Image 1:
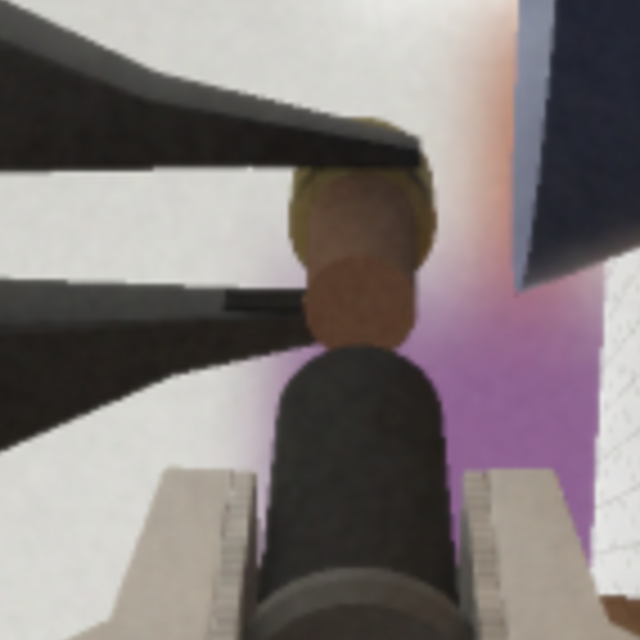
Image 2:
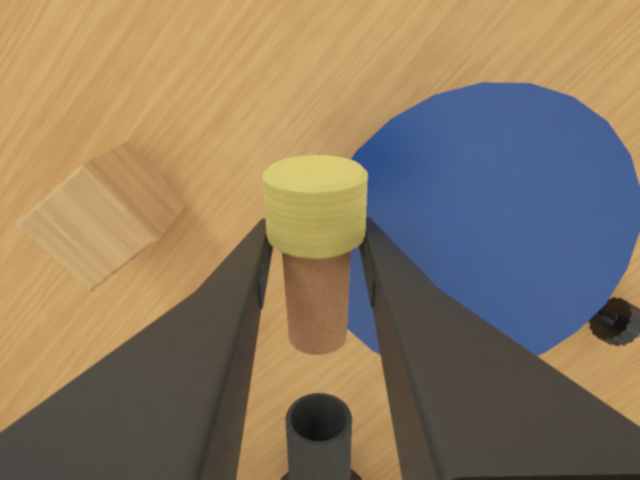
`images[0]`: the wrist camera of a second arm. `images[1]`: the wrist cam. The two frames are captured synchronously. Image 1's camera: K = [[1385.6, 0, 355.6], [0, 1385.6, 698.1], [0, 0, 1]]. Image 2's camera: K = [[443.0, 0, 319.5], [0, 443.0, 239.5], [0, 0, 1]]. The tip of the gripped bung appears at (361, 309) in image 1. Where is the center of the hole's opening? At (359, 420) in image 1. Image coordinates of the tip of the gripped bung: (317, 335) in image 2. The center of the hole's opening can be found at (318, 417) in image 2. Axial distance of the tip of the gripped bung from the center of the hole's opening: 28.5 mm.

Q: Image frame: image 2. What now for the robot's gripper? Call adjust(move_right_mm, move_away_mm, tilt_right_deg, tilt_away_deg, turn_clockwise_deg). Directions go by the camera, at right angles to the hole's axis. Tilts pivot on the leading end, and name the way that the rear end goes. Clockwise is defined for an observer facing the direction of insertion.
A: adjust(0.0, -0.1, 0, 0, 0)
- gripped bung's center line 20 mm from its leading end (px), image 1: (361, 247)
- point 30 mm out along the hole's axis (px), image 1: (360, 304)
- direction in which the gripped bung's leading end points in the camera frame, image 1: [-0.01, 0.64, -0.76]
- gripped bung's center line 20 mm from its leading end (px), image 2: (316, 264)
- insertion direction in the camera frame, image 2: [0.01, 0.89, 0.46]
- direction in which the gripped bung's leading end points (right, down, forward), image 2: [0.01, 0.89, 0.46]
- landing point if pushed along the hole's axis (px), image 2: (318, 417)
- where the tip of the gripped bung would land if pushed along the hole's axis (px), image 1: (360, 420)

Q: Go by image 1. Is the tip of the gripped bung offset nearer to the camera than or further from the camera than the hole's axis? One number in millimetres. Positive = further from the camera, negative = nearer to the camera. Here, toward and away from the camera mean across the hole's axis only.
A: 0.0
